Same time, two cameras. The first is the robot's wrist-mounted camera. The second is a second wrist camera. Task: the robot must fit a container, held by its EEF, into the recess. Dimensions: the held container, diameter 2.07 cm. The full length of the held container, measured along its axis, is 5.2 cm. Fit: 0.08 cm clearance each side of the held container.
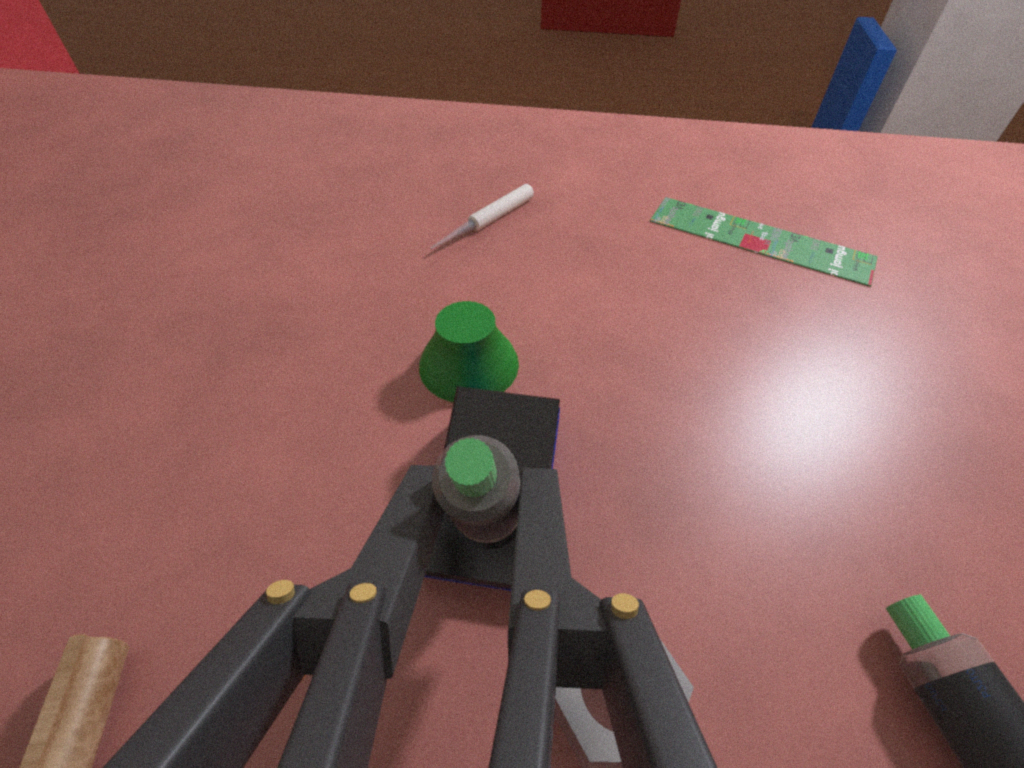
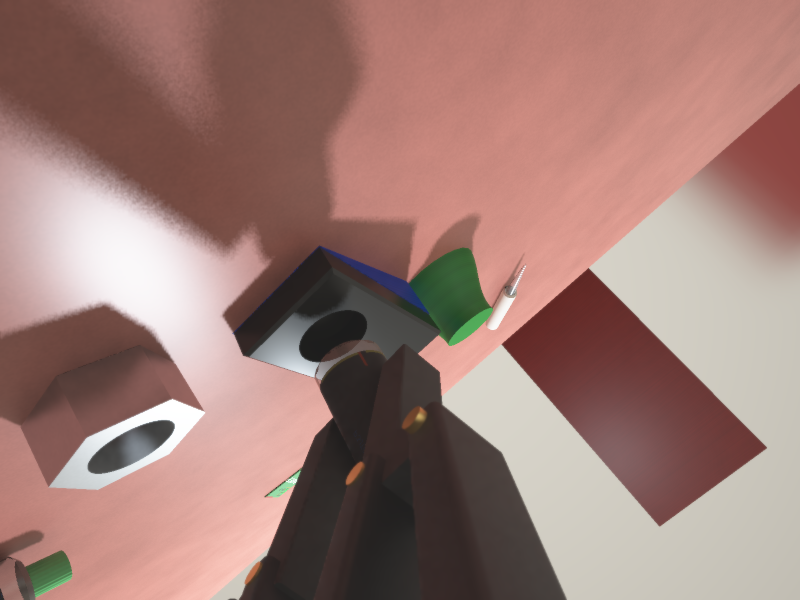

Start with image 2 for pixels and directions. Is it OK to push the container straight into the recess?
Yes. It's lined up and straight, so slide it straight in.
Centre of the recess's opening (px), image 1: (489, 512)
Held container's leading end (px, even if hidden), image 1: (487, 507)
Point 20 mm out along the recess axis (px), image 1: (483, 499)
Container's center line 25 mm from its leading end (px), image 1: (480, 489)
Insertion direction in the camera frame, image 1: [0.04, 0.40, 0.92]
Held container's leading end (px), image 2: (345, 359)
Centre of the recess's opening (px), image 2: (333, 337)
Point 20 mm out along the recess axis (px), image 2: (362, 387)
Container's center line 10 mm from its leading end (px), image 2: (359, 385)
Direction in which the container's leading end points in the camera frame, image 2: [-0.47, -0.68, 0.57]
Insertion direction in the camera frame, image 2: [-0.47, -0.67, 0.57]
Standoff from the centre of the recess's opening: 9.2 mm
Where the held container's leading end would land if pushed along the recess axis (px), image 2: (332, 337)
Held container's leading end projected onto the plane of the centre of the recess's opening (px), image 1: (490, 513)
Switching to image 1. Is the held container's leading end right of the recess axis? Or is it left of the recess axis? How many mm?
0.3 mm right
